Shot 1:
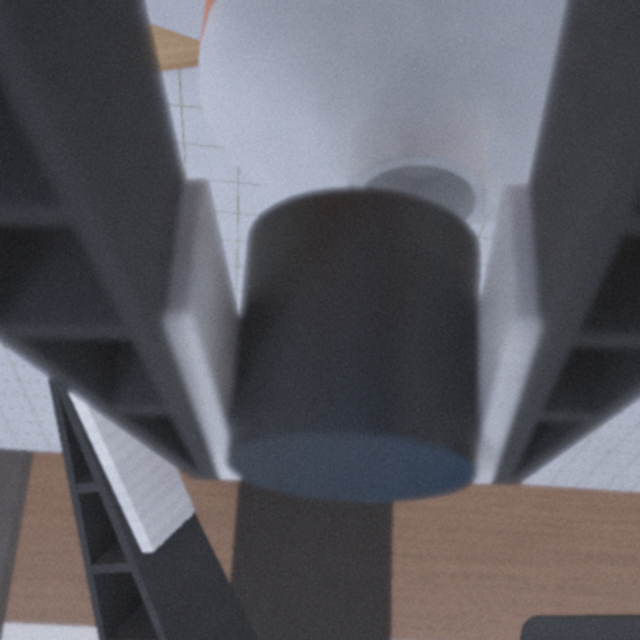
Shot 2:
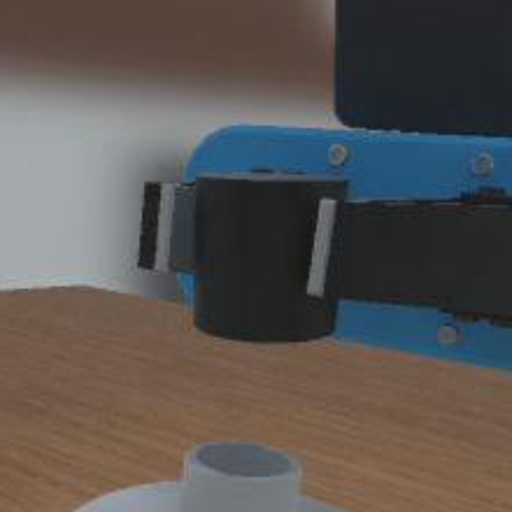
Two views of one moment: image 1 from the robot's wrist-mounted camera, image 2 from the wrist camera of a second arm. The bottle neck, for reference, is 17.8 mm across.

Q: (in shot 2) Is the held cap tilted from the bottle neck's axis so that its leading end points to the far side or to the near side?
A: Far side

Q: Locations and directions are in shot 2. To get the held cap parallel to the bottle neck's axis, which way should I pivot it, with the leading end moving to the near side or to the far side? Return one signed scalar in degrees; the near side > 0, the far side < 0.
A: 4

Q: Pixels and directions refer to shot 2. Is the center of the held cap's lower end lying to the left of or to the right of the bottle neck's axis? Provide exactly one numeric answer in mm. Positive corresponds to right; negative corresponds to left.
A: 1

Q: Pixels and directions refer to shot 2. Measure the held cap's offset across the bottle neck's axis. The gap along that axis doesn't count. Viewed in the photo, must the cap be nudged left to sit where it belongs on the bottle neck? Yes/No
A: Yes

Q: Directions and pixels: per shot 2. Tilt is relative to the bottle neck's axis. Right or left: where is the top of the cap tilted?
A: left

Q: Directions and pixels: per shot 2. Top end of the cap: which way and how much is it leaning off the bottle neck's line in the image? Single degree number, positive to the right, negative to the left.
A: -3°

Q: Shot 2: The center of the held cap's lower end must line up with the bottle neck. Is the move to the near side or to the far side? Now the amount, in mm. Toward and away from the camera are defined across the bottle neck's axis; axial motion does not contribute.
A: 17 mm to the near side

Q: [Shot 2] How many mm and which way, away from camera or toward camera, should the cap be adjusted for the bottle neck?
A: 17 mm toward the camera.
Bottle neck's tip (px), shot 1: x=417, y=202
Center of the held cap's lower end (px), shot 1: x=364, y=248
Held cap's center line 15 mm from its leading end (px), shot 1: x=356, y=386
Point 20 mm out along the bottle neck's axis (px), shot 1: x=416, y=344
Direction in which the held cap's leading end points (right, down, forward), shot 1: [0.05, -0.95, 0.32]
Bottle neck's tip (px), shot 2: x=243, y=459
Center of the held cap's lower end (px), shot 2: x=263, y=325
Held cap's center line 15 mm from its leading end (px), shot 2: x=268, y=233
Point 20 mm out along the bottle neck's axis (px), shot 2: x=257, y=328
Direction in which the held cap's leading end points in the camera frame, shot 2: [-0.02, 0.93, 0.36]
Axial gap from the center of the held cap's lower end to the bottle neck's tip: 18 mm
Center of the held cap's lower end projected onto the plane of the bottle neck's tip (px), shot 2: x=252, y=426
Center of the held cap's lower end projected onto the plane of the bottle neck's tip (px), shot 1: x=368, y=112
